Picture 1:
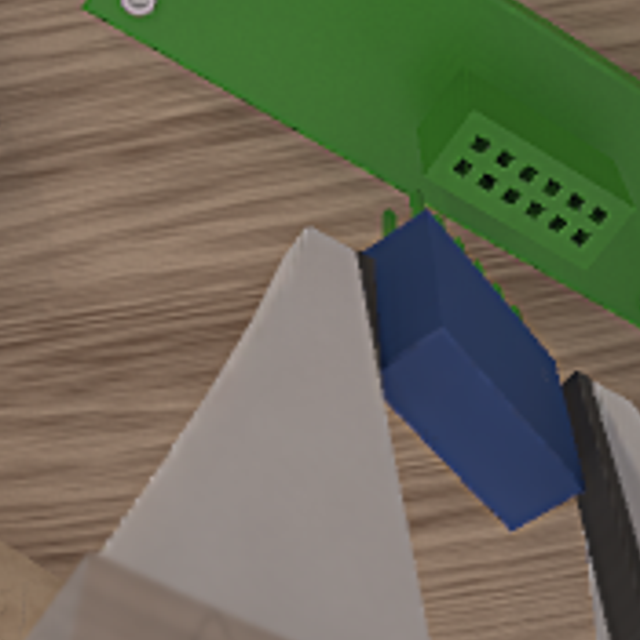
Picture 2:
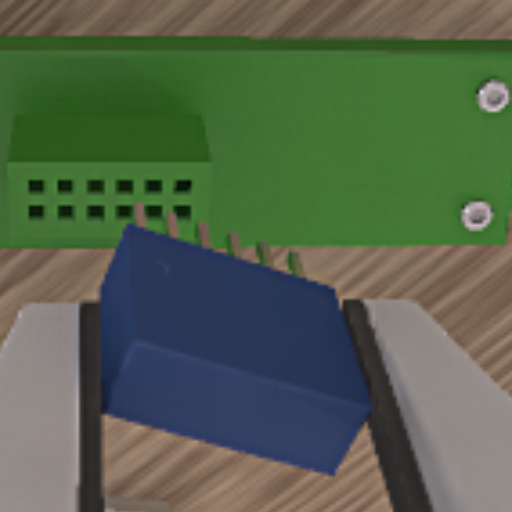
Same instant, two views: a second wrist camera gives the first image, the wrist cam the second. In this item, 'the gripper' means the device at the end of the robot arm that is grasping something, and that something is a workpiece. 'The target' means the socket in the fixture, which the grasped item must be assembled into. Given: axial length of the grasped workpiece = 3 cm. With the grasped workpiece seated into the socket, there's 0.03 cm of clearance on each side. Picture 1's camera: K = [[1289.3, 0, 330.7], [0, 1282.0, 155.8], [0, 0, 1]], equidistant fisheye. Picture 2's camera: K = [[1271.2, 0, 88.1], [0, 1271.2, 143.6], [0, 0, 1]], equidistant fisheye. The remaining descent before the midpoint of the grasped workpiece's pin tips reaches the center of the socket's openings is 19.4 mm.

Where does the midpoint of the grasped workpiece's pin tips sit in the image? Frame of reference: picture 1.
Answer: (452, 263)

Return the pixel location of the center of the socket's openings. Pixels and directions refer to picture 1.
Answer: (531, 193)

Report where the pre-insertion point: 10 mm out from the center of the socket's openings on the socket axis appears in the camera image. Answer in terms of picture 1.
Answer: (544, 233)

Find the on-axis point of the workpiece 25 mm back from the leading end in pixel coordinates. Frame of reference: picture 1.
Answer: (474, 405)

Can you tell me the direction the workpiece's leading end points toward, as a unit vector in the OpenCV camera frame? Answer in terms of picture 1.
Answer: [0.00, -0.43, 0.91]

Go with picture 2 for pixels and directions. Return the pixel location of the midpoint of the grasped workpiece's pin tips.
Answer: (209, 245)

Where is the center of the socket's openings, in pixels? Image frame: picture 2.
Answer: (109, 200)

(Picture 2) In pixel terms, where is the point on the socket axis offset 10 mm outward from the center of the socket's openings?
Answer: (110, 240)

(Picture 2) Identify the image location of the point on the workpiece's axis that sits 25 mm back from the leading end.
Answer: (233, 382)

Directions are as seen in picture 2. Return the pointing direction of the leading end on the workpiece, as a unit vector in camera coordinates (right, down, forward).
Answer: [0.00, -0.41, 0.91]

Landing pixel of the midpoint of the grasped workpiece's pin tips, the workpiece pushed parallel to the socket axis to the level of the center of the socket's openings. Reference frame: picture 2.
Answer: (195, 165)

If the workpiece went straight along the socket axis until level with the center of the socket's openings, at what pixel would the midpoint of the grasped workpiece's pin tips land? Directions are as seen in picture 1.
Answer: (439, 181)

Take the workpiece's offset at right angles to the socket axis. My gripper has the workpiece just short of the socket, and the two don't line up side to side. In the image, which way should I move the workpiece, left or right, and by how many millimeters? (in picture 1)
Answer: Right, 10 mm

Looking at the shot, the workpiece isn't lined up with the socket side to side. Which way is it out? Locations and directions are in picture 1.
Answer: Left

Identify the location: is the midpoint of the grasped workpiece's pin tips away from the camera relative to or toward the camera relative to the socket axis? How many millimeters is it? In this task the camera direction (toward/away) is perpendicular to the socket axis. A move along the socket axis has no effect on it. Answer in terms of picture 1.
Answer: toward, 4 mm

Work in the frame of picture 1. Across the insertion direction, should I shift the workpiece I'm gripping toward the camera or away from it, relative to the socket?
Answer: I should shift it away from the camera.

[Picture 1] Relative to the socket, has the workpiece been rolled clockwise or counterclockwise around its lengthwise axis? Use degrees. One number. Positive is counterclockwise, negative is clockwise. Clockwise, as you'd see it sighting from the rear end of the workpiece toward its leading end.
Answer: -20

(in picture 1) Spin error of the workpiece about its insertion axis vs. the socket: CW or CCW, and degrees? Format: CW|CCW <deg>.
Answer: CW 20

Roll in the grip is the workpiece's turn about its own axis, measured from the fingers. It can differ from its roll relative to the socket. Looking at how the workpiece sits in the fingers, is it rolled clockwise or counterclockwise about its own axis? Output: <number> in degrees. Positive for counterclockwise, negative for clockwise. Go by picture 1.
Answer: -20
